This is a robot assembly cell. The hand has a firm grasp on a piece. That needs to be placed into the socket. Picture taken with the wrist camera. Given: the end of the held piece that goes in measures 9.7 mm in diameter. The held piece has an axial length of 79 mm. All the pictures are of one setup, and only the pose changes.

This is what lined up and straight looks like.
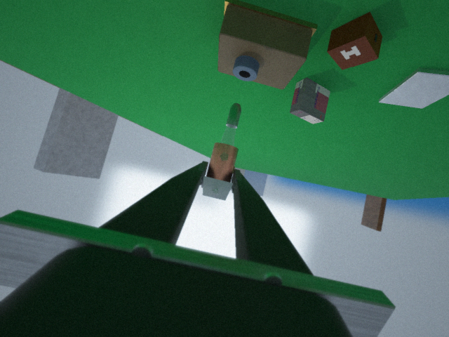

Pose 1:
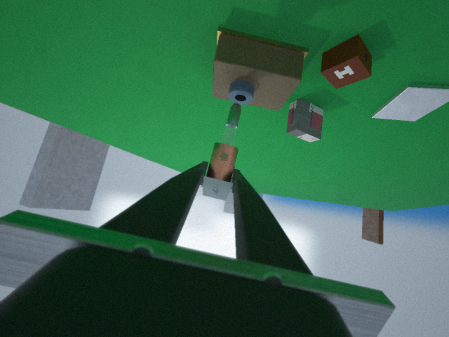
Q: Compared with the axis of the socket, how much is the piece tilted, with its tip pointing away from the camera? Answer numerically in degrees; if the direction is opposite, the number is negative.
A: -7
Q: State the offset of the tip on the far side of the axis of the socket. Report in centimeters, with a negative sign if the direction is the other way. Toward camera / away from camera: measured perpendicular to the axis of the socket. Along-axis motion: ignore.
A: 0.0
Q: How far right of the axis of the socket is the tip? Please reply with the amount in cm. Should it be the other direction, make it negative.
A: -0.2
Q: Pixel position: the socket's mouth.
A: x=240, y=98
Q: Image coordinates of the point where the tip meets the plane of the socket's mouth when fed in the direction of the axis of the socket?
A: x=238, y=97
